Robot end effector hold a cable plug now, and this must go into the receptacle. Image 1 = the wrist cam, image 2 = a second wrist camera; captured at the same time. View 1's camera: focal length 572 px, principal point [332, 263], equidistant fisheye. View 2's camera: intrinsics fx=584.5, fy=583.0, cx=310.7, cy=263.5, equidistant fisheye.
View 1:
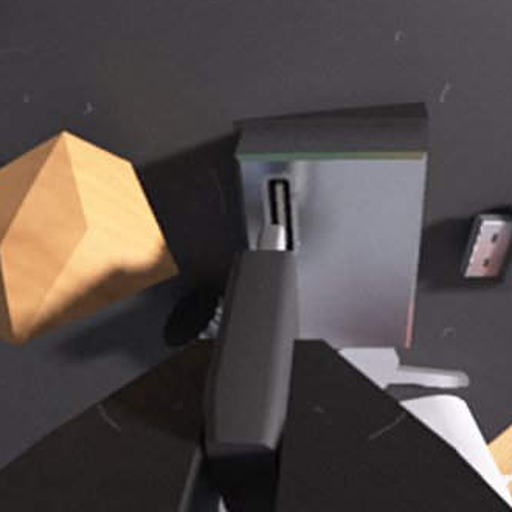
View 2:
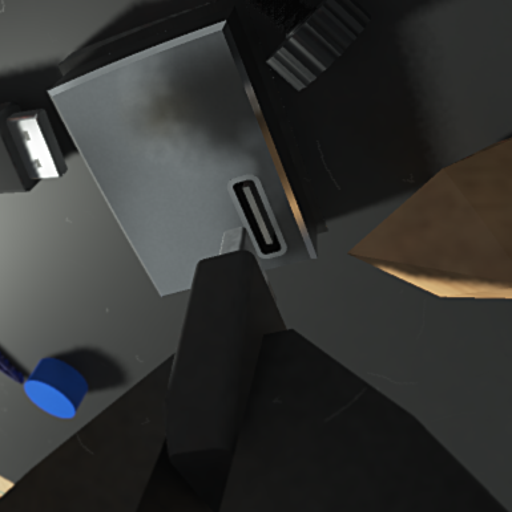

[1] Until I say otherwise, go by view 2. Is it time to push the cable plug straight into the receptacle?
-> Yes. It's lined up and straight, so push it straight in.
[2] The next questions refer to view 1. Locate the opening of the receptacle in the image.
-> [281, 217]
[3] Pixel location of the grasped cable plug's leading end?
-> [274, 265]
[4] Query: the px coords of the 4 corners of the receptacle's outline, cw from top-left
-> [266, 178], [289, 178], [294, 252], [273, 252]
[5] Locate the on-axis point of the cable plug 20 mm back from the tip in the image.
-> [264, 340]
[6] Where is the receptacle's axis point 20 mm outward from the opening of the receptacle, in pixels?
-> [273, 275]
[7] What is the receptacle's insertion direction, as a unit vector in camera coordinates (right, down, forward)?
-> [0.00, -0.60, 0.80]
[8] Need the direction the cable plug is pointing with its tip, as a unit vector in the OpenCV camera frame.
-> [0.00, -0.60, 0.80]
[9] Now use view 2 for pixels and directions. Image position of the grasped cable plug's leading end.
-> [251, 267]
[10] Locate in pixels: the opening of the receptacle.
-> [257, 218]
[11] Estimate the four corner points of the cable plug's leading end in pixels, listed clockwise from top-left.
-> [222, 230], [245, 224], [278, 301], [257, 305]
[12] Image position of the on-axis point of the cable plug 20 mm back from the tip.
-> [242, 344]
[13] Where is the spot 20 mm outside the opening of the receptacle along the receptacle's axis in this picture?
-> [249, 278]
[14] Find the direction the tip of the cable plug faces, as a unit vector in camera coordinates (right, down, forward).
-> [0.00, -0.60, 0.80]
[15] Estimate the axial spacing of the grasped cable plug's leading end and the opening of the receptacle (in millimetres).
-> 16.9
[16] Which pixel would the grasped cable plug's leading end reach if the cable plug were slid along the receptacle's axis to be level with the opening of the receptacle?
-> [258, 218]
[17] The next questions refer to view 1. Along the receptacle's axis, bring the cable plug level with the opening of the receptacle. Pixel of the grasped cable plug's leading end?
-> [280, 217]
